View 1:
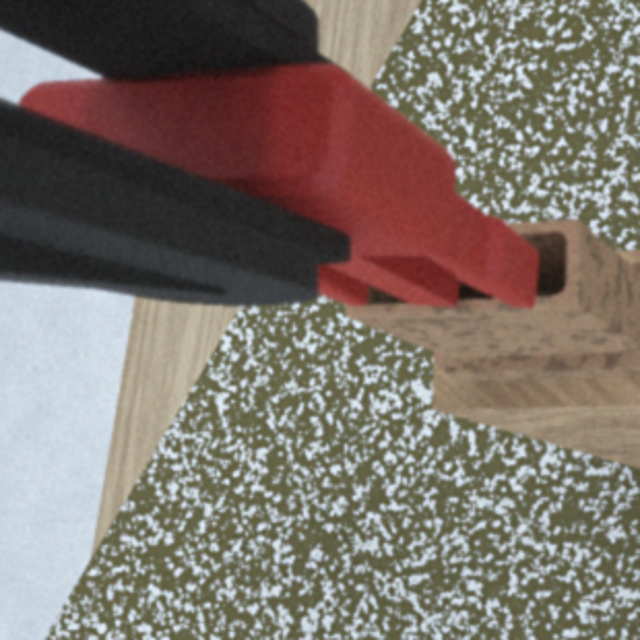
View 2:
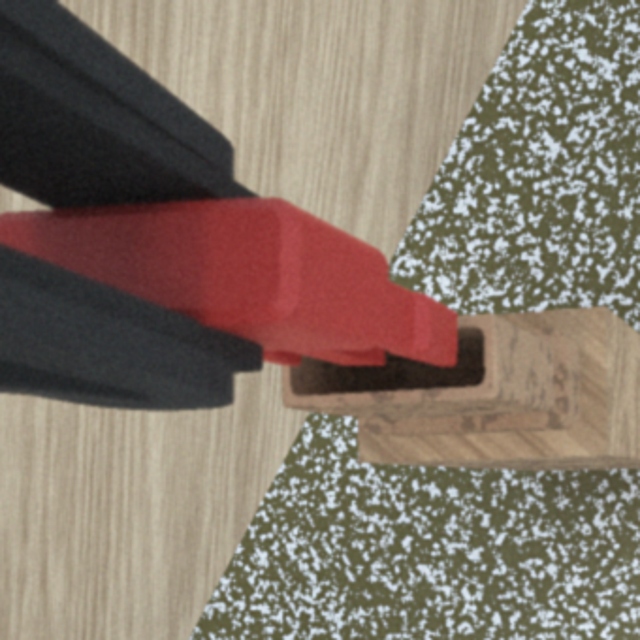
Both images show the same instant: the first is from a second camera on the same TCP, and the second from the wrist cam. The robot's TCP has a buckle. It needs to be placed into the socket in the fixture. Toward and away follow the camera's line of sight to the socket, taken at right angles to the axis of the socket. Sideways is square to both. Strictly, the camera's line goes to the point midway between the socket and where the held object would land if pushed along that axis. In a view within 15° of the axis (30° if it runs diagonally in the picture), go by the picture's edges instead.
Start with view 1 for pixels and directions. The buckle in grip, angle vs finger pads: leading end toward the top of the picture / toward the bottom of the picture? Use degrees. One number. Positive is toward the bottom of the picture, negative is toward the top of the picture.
4
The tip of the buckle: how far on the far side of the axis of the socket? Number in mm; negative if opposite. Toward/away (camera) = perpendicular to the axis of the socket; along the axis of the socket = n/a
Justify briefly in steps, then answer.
View 1: leading end at [440, 278], socket at [457, 269]
View 2: leading end at [367, 339], socket at [384, 362]
Let g be the gap along the axis, d the offset away from view 1's camera, and s the offset downward in view 1
s ≈ 1.8 mm
In view 1 it looks 1.1 mm out along the axis: 0.48 g + 0.88 d - 0.01 s = 1.1
In view 2 it looks 2.5 mm out along the axis: 0.41 g - 0.89 d - 0.19 s = 2.5
Solving: g = 4.4 mm, d = -1.1 mm
So: -1.1
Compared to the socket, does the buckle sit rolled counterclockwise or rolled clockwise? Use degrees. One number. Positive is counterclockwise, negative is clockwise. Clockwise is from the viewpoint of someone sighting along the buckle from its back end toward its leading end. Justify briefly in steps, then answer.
Across its leading end, its midline runs from [438, 307] to [443, 250]
Matched to the socket, that would run from [439, 307] to [441, 250]
So it's rolled about 3° clockwise
So: -3
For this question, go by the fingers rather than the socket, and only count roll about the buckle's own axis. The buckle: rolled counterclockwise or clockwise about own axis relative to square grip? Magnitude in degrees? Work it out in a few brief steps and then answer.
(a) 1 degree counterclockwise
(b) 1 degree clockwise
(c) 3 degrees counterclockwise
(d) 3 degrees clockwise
Across its leading end, its midline runs from [438, 307] to [443, 250]
Square in the fingers, that would run from [439, 307] to [441, 250]
So it's rolled about 3° clockwise
So: d
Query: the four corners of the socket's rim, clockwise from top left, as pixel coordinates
[356, 245], [567, 230], [565, 295], [354, 305]
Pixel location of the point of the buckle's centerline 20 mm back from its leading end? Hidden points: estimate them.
[343, 226]
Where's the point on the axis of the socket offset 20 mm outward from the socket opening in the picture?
[367, 217]
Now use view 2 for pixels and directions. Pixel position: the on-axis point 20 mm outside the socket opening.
[305, 340]
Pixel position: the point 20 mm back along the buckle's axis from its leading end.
[282, 312]
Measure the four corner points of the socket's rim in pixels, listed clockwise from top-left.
[288, 339], [484, 325], [485, 386], [290, 396]
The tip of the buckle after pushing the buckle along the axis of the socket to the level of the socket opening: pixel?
[382, 344]
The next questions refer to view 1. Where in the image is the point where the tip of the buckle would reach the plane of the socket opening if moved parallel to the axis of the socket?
[458, 288]
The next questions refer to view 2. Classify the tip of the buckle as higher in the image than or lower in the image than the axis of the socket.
higher
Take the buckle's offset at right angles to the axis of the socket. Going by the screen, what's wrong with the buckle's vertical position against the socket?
It's high
